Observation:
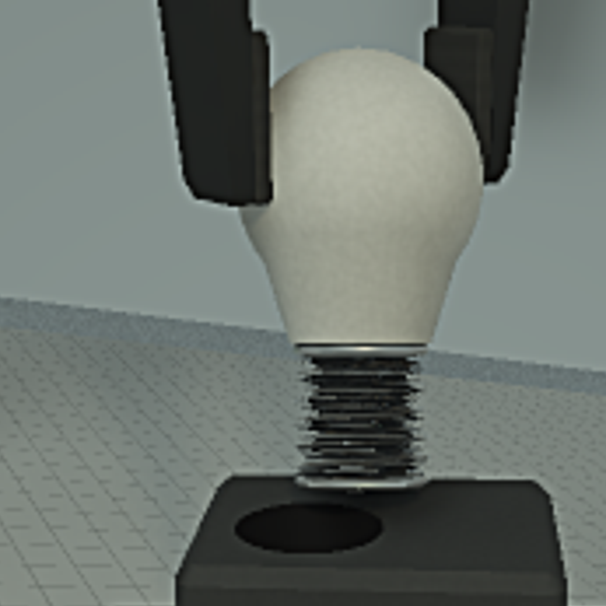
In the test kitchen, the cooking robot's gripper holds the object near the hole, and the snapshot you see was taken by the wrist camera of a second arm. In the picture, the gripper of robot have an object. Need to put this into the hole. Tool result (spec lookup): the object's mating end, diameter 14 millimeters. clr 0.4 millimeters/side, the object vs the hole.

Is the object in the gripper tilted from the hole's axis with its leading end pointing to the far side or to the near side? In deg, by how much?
14 deg to the near side
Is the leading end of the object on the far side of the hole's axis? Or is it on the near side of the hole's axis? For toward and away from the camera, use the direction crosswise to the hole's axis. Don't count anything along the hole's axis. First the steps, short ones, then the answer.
Leading end at (362, 485), hole at (309, 527)
Gap along the axis ≈ 2.9 mm
Pushed straight in, it lands at (362, 512)
Its miss has a component of 14.0 px to the far side
Scale that way ≈ 3.39 px/mm
Offset = 14.0 / 3.39 = 4.1 mm
Final answer: far side
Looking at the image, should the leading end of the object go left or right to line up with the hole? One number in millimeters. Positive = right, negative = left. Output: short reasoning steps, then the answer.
Leading end at (362, 485), hole at (309, 527)
Gap along the axis ≈ 2.9 mm
Pushed straight in, it lands at (362, 512)
Its miss has a component of 52.9 px right
Scale that way ≈ 9.97 px/mm
Offset = 52.9 / 9.97 = 5.3 mm
Final answer: -5.3
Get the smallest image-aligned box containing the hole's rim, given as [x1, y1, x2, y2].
[234, 502, 383, 554]
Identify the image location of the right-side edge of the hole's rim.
(383, 526)
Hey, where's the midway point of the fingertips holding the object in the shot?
(352, 190)
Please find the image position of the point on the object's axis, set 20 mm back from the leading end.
(360, 281)
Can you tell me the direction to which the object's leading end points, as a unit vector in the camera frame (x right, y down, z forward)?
[0.01, 0.98, 0.20]
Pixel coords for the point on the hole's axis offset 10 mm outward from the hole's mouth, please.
(307, 428)
